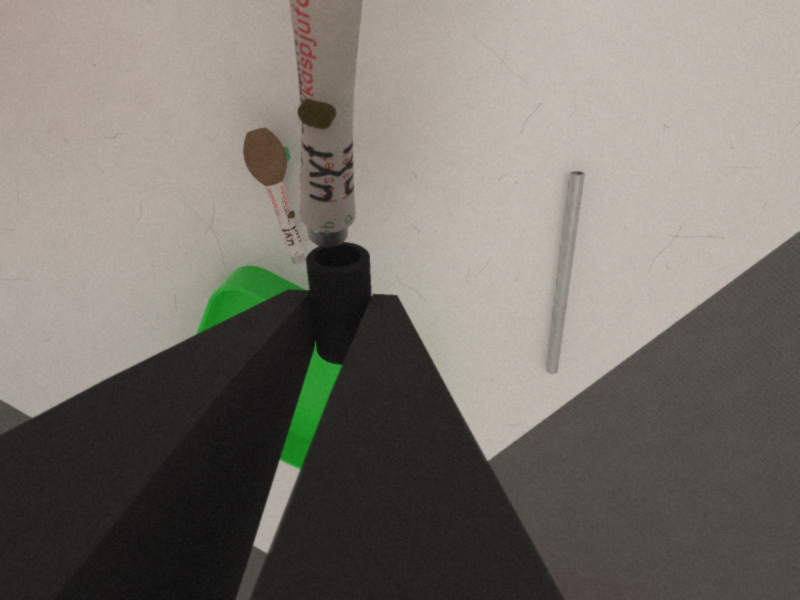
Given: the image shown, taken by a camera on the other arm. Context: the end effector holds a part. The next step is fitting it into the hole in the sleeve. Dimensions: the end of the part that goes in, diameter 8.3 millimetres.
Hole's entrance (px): (337, 255)
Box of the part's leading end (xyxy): [308, 220, 347, 247]
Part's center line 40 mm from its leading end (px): (326, 38)
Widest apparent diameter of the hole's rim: 46 px
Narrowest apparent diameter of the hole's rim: 22 px
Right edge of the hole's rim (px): (360, 253)
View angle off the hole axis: 62°
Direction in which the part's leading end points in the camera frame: [-0.10, 0.62, 0.78]
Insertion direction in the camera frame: [0.01, 0.83, 0.55]
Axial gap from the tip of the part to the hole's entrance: 3.7 mm
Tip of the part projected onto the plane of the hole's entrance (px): (329, 249)

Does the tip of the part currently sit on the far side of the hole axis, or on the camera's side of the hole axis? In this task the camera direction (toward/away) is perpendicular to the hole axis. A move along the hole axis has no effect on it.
Far side

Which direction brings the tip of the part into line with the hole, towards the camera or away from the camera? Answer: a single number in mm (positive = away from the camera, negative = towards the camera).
-3.0

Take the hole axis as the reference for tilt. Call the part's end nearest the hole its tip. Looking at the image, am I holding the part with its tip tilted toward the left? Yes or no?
Yes

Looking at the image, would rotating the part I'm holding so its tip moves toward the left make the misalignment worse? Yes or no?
Yes

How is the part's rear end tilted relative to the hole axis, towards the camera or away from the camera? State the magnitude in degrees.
Towards, 19°

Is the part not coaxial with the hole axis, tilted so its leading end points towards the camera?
No
